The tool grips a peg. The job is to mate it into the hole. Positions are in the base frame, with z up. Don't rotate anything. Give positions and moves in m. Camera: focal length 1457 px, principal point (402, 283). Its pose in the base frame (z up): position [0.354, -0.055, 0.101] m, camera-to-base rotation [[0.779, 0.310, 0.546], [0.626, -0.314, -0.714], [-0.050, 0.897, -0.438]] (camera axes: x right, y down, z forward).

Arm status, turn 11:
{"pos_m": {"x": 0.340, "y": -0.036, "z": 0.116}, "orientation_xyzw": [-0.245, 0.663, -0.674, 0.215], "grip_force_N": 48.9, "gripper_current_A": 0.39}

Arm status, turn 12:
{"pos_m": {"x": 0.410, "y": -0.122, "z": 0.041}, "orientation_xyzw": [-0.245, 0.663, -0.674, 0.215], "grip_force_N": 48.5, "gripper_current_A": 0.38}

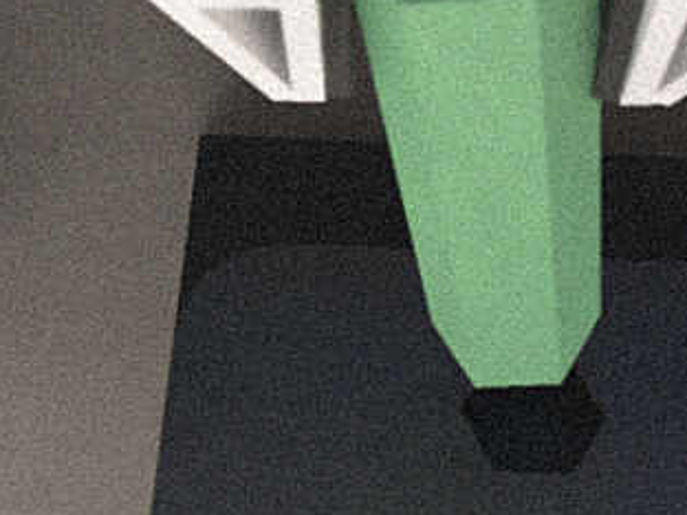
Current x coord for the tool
0.410
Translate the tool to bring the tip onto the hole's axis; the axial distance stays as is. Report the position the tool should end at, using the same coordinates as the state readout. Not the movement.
{"x": 0.413, "y": -0.120, "z": 0.041}
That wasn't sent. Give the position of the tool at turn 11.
{"x": 0.340, "y": -0.036, "z": 0.116}
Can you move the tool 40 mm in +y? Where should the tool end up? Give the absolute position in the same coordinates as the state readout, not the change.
{"x": 0.410, "y": -0.082, "z": 0.041}
